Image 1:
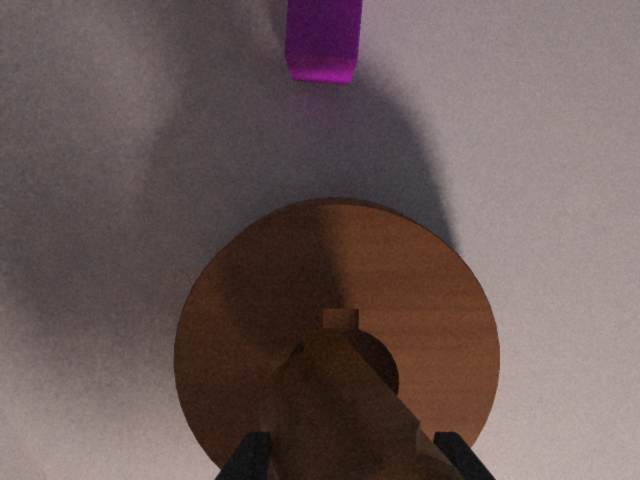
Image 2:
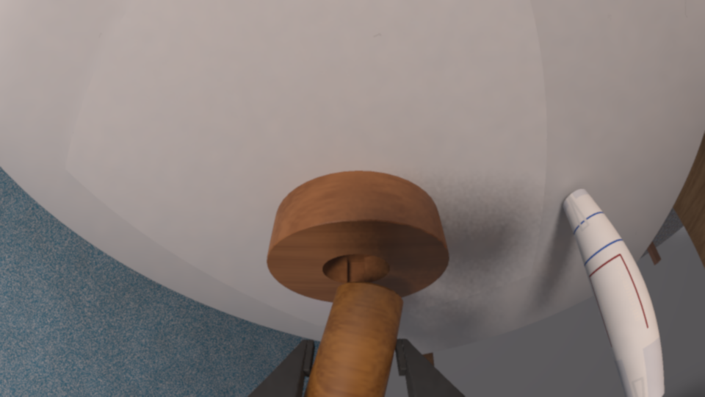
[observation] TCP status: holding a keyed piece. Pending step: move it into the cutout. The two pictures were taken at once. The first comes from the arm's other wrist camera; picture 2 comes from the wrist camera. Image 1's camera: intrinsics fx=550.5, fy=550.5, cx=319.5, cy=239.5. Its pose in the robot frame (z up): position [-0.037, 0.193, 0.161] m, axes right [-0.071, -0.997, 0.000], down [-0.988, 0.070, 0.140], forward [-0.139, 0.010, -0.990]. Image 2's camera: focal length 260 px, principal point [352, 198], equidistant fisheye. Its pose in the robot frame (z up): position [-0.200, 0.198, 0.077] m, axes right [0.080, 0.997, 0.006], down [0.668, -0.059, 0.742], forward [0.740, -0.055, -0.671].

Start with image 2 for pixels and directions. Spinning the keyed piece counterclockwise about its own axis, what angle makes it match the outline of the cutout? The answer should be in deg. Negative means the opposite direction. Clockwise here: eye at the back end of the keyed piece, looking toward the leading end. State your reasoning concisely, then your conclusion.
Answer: Across its leading end, its midline runs from [340, 289] to [400, 301]
Matched to the cutout, that would run from [340, 289] to [400, 301]
So it's rolled about 0°
Answer: 0
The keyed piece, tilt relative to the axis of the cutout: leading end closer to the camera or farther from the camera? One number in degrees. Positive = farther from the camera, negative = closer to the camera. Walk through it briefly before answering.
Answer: If it were straight, the keyed piece would be seen about 69° from end-on
It's seen about 68° from end-on
Its back end leans 69 - 68 = 1° closer to the camera, so its leading end points farther from the camera
Answer: +1
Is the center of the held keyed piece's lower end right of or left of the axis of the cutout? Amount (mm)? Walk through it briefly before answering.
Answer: Leading end at [370, 295], cutout at [356, 270]
Gap along the axis ≈ 12.3 mm
Pushed straight in, it lands at [369, 270]
Its miss has a component of 13.1 px right
Scale that way ≈ 2.23 px/mm
Offset = 13.1 / 2.23 = 5.9 mm
Answer: 5.9 mm right
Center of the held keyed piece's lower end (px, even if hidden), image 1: [317, 404]
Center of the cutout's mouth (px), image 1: [340, 383]
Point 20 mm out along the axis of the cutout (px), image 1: [343, 419]
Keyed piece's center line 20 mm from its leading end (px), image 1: [341, 447]
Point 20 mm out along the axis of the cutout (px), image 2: [356, 313]
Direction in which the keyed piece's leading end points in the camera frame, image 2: [0.24, -0.71, 0.66]
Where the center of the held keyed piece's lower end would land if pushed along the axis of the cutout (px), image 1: [318, 383]
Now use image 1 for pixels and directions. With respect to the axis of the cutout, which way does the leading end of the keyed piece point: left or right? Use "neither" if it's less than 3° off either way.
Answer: Left
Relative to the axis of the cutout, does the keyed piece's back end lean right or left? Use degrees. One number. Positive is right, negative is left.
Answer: +14
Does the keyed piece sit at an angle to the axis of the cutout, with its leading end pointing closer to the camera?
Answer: Yes
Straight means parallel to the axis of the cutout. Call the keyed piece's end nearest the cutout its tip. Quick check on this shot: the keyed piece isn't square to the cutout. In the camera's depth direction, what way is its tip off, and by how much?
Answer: Toward the camera, 2°
